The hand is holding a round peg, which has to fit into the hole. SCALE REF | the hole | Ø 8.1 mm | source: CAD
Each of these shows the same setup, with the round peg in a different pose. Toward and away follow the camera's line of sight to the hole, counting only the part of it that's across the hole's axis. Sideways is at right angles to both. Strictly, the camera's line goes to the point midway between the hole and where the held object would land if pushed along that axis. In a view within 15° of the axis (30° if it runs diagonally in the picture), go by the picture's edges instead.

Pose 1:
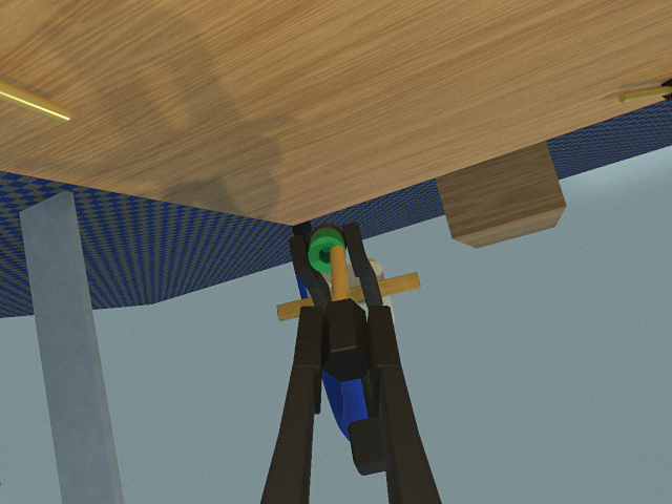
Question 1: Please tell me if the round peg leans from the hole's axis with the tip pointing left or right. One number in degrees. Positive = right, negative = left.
-2
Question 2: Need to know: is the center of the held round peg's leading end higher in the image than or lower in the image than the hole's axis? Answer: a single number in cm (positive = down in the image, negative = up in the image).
-0.23
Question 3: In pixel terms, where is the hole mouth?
x=327, y=255

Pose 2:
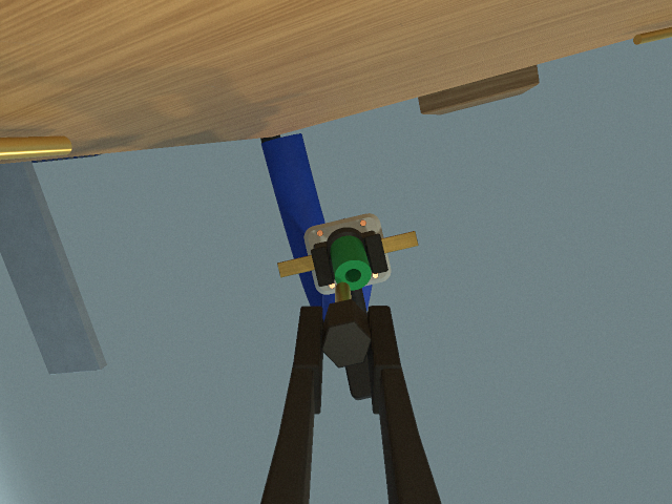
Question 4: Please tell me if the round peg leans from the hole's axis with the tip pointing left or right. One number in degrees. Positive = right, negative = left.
1
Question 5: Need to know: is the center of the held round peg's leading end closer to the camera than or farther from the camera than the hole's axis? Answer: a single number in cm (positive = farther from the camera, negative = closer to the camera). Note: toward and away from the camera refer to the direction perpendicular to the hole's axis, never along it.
0.34
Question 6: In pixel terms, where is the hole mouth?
x=353, y=275

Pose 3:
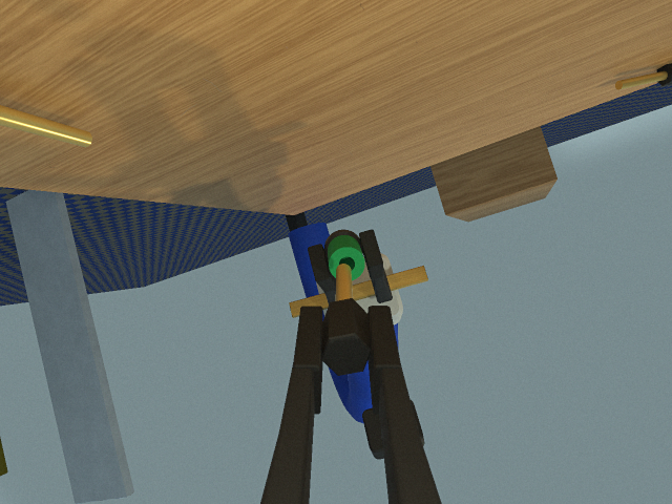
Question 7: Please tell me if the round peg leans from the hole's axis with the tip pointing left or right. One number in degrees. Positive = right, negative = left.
4
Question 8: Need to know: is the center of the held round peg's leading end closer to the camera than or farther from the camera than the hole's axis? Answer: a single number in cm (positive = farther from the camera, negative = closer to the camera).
-0.05
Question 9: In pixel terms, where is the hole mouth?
x=346, y=264

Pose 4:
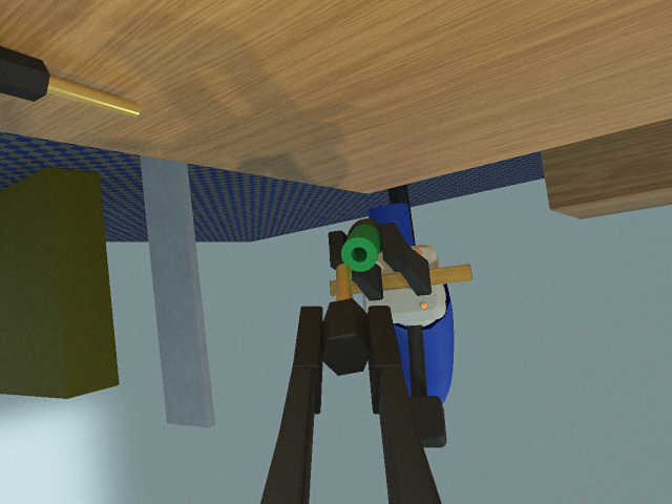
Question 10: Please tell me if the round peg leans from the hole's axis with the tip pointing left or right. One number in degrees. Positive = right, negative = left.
-11
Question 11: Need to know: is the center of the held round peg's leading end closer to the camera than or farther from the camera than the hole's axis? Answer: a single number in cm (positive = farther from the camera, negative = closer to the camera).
0.59
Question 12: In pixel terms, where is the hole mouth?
x=359, y=254

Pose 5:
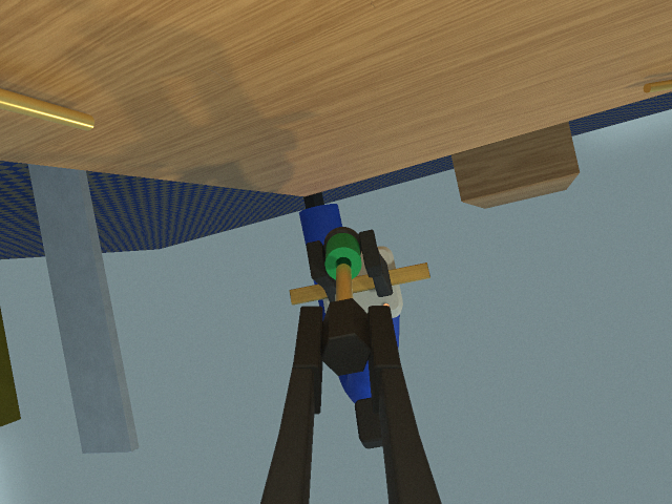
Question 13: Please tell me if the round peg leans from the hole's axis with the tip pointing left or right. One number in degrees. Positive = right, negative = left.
0
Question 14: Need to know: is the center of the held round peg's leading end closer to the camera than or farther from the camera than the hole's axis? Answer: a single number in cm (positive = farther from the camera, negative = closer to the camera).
0.00
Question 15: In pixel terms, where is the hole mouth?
x=343, y=264

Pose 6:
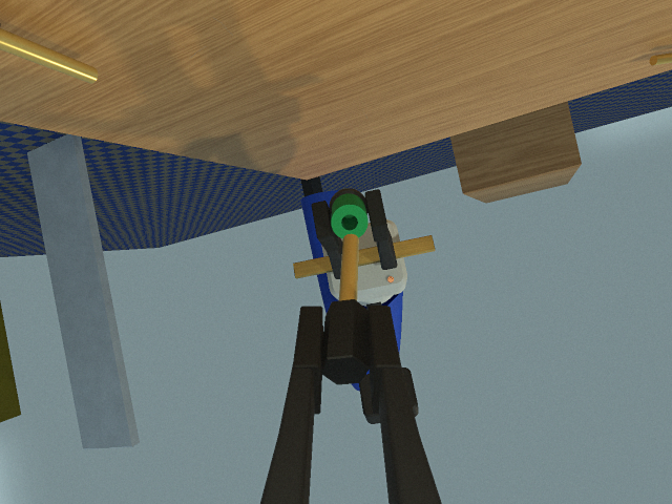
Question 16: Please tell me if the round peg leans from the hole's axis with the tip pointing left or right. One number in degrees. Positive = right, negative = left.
5
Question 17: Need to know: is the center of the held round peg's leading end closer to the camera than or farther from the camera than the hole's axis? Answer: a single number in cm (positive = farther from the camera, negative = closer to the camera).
0.38
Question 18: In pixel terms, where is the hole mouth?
x=349, y=222

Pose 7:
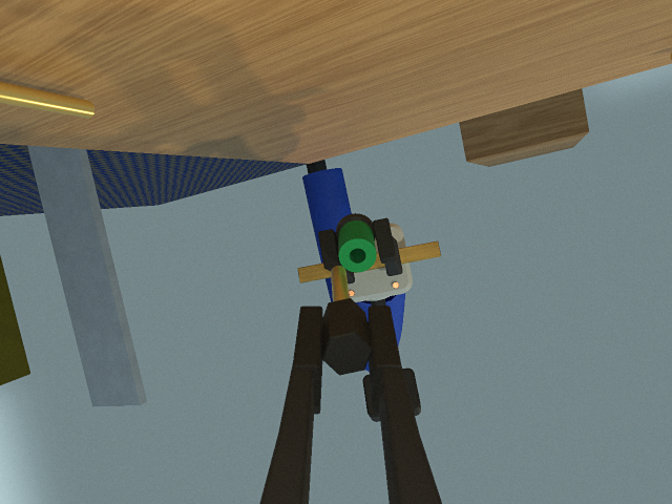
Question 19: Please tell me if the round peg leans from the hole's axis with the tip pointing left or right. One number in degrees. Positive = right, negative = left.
-3
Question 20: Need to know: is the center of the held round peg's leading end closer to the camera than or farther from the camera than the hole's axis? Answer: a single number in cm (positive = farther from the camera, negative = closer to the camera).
0.64
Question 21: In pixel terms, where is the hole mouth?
x=357, y=255

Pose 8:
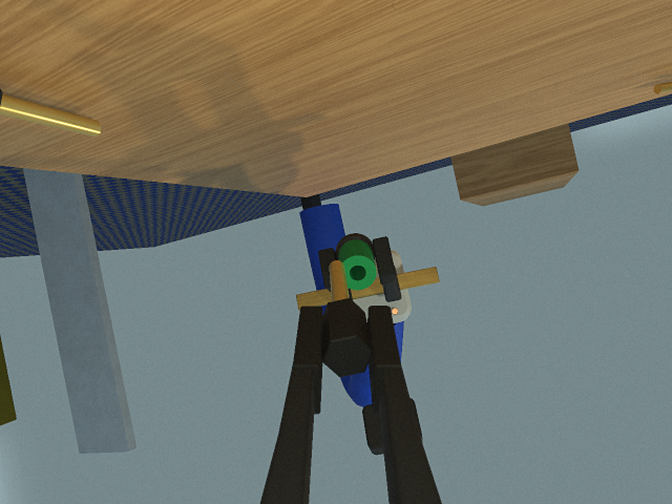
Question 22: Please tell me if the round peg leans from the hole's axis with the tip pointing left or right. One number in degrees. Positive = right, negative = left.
-2
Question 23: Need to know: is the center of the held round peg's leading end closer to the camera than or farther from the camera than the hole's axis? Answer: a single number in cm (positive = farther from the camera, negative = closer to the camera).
-0.43
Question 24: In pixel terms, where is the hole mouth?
x=357, y=273
